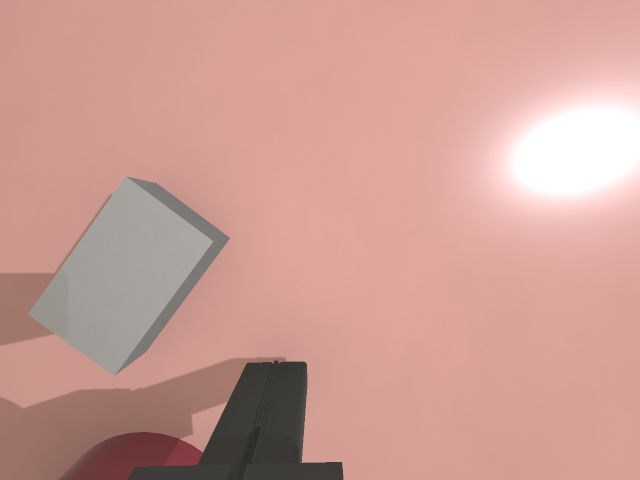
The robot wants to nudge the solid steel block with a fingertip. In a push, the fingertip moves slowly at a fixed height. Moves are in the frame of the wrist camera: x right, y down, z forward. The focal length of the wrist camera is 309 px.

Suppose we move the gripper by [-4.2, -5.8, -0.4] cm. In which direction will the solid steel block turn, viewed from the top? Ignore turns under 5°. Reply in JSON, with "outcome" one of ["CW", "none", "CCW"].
{"outcome": "CCW"}
